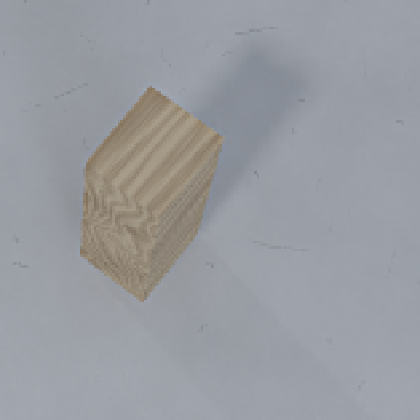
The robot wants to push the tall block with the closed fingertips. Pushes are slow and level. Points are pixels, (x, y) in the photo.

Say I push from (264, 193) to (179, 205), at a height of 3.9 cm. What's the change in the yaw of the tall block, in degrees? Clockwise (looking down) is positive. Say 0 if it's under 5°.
0
